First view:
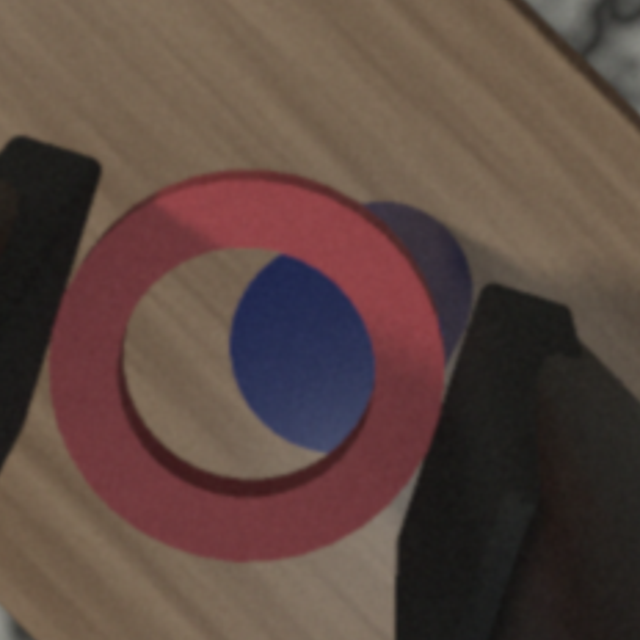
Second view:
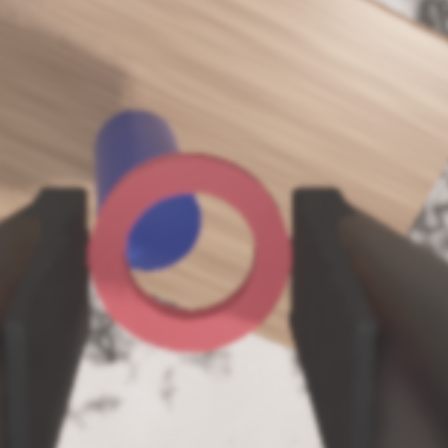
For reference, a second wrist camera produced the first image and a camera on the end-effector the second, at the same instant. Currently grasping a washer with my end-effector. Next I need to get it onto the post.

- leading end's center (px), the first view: x=250, y=357
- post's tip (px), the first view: x=336, y=346
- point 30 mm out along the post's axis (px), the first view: x=278, y=414
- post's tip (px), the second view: x=149, y=223
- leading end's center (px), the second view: x=189, y=247
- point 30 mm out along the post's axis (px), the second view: x=169, y=326
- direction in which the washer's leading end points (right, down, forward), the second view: [0.00, -0.16, 0.99]
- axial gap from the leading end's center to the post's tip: 1.08 cm
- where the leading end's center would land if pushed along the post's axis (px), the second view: x=181, y=216
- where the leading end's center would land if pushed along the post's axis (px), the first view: x=272, y=336
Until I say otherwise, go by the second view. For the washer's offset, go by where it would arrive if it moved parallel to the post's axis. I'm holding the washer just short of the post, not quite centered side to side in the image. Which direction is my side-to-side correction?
Leftward.
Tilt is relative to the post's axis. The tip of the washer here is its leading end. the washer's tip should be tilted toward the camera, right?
yes
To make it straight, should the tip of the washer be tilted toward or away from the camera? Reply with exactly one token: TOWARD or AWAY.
TOWARD
